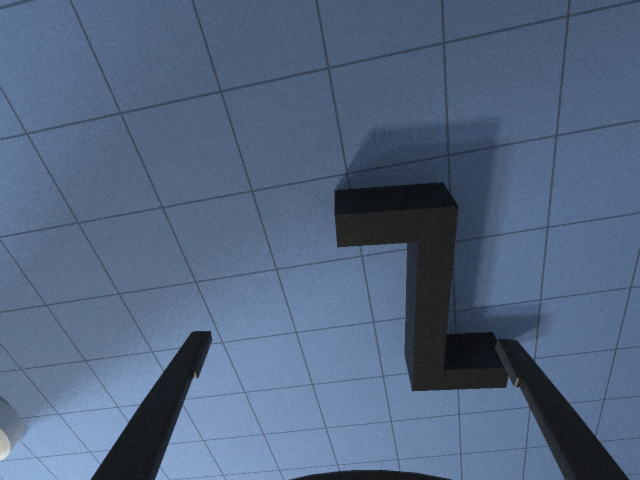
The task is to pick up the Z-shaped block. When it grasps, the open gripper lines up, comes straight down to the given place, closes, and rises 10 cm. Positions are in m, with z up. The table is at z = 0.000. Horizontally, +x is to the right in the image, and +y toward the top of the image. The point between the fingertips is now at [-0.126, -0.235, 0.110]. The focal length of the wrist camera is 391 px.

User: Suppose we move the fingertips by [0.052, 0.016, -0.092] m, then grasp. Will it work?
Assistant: No

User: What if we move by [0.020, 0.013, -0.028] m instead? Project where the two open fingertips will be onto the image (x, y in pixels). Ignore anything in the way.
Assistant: [273, 264] and [527, 270]

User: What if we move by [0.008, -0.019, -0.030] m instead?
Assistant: [252, 318] and [479, 324]

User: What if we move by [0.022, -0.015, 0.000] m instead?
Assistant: [276, 365] and [547, 373]

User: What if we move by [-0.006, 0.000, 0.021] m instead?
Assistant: [175, 380] and [499, 390]
